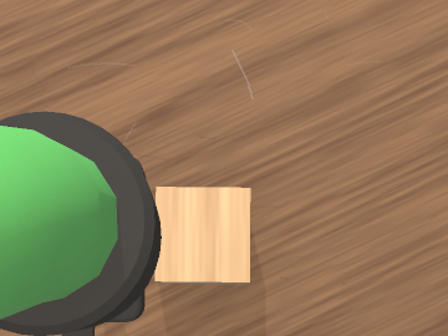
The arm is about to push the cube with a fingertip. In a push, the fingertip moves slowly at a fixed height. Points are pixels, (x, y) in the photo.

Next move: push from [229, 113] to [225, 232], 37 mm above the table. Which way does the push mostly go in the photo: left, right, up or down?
down

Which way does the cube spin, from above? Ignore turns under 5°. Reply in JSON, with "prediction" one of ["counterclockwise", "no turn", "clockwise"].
{"prediction": "clockwise"}
